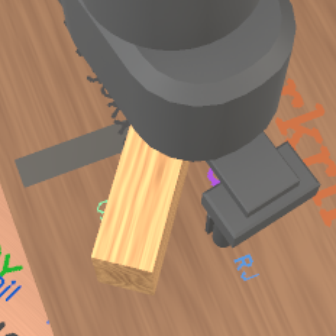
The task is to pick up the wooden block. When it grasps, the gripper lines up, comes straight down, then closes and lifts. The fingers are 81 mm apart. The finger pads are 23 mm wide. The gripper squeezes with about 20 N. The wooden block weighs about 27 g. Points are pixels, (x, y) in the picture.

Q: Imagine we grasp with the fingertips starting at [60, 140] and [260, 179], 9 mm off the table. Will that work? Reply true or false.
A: true
